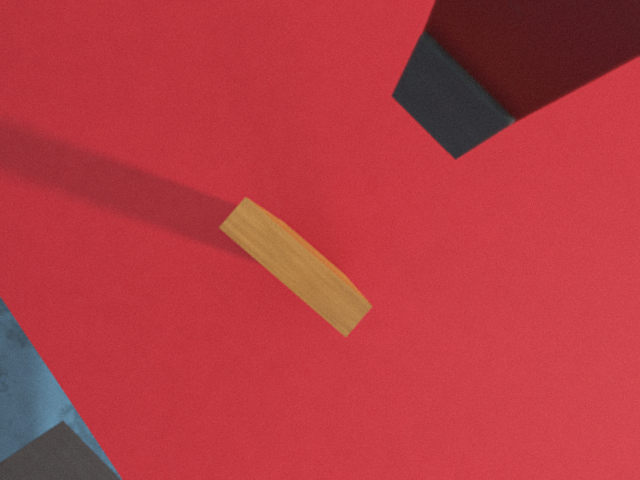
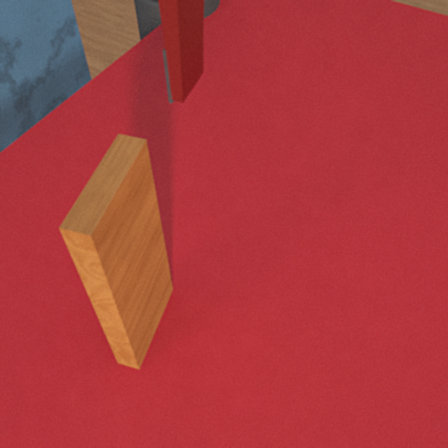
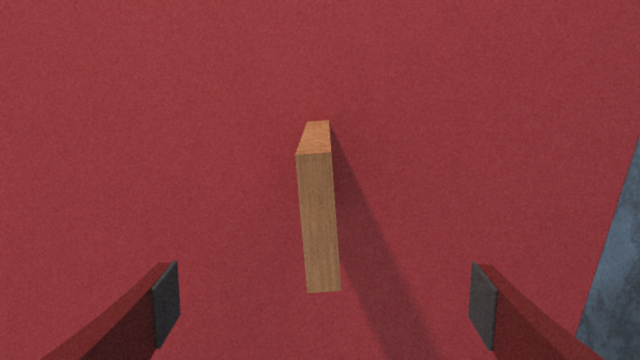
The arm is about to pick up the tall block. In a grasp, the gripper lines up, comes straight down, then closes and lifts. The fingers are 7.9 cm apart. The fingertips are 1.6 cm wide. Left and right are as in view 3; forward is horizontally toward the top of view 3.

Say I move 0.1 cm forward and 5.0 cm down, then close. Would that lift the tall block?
No.
